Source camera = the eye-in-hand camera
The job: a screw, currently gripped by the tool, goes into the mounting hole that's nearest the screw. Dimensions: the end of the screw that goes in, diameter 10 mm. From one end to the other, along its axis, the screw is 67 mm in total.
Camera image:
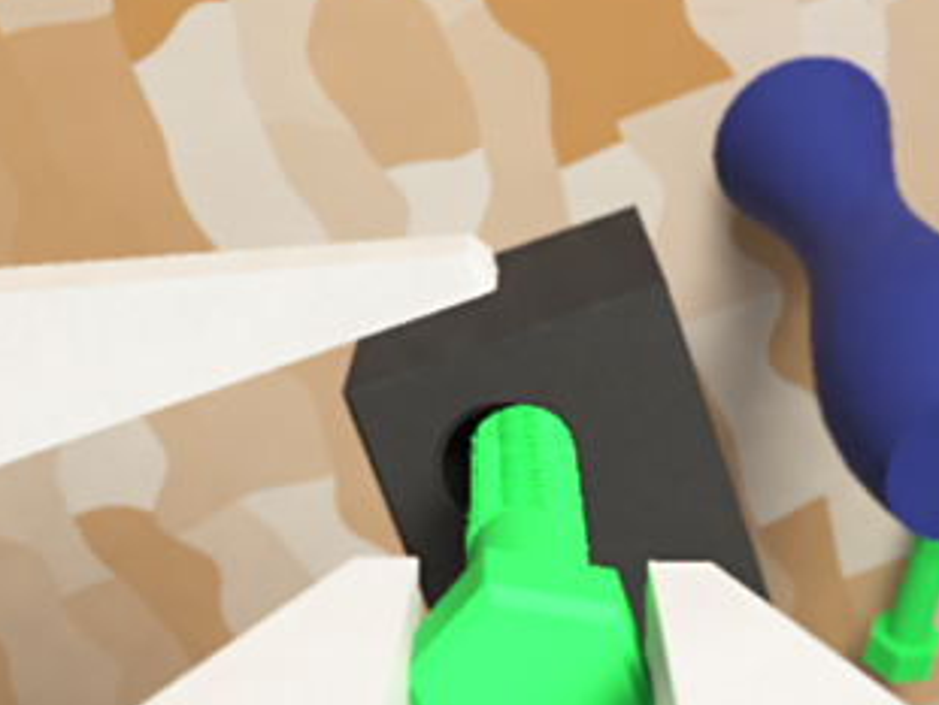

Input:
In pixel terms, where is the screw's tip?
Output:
(522, 456)
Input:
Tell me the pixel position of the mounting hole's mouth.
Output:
(501, 468)
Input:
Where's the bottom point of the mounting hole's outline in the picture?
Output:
(502, 526)
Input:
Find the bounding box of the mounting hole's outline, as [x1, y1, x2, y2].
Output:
[441, 410, 561, 526]
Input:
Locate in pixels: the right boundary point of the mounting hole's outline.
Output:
(561, 467)
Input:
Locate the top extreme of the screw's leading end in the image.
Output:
(521, 406)
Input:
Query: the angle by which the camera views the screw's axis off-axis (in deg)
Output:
14
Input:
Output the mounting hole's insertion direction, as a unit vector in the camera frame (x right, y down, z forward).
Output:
[-0.06, -0.39, 0.92]
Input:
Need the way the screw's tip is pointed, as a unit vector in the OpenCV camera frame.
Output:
[-0.06, -0.39, 0.92]
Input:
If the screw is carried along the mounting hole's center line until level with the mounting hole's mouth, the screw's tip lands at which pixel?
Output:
(522, 455)
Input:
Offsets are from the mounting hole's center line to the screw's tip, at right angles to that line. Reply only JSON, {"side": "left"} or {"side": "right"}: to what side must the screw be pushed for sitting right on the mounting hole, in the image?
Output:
{"side": "left"}
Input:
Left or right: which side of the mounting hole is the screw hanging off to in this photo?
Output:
right
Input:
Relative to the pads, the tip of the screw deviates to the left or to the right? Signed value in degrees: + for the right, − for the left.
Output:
-1
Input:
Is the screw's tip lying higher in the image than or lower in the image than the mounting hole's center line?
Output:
Higher
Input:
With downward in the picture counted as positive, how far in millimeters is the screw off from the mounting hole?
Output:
-1 mm
